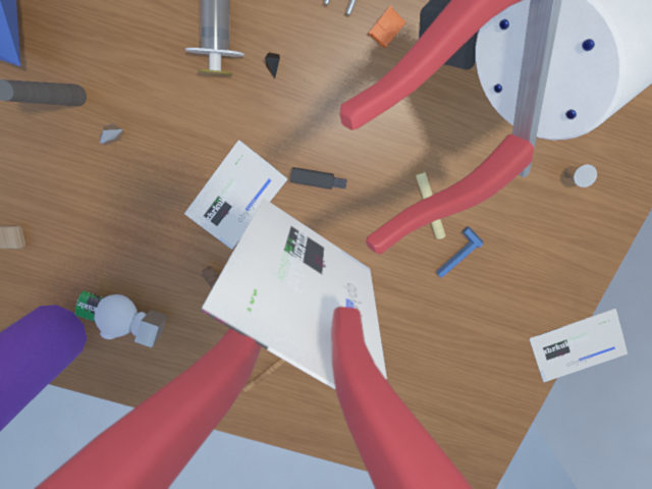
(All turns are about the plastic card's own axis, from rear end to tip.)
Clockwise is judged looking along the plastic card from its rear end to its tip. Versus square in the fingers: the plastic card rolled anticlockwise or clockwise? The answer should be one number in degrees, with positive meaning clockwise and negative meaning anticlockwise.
28
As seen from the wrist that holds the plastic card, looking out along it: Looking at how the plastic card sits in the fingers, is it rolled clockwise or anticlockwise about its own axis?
clockwise
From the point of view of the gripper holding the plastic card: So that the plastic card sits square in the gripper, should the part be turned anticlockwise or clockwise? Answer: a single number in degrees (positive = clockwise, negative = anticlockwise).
-28
